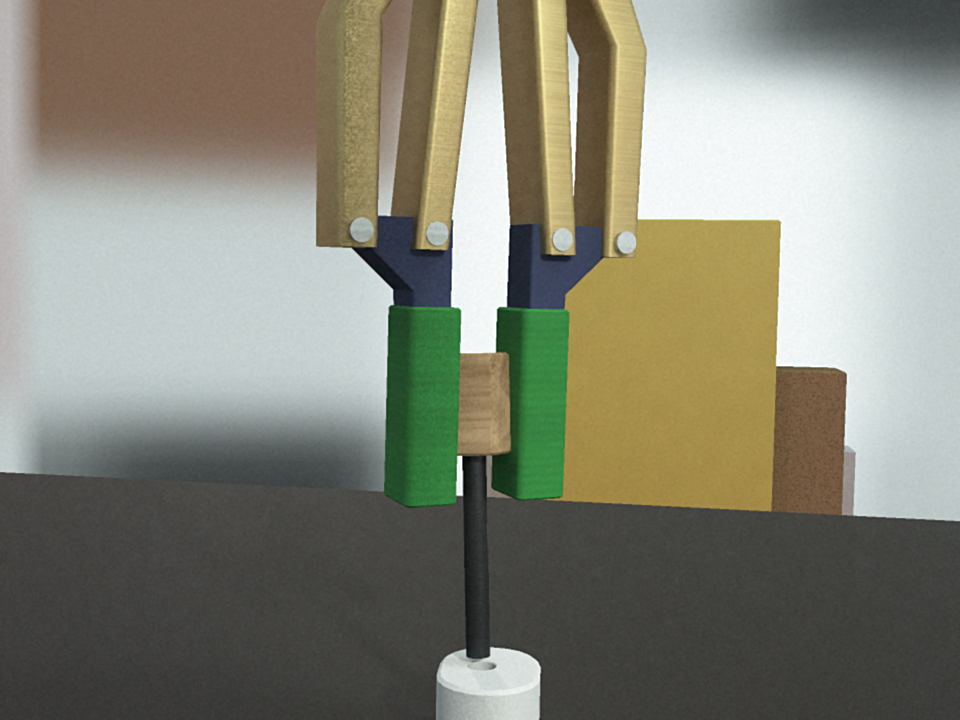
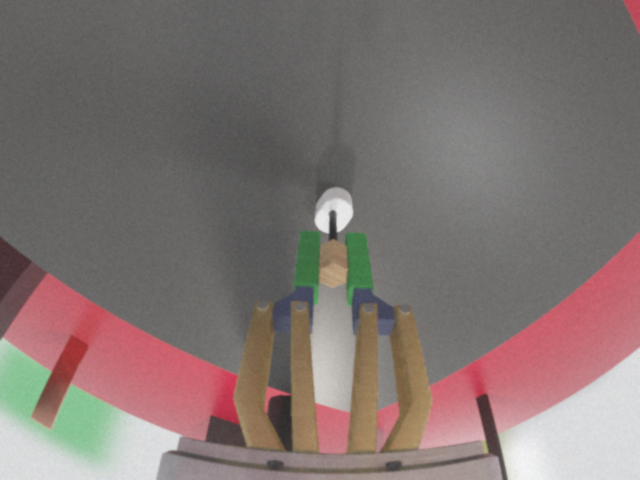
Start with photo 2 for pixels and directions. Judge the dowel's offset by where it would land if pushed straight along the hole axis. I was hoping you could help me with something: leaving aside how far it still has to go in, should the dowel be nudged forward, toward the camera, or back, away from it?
back
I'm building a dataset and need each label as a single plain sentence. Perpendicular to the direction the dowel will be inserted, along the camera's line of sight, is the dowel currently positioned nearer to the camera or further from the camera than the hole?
It is positioned nearer to the camera.
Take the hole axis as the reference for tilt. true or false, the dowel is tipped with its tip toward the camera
false
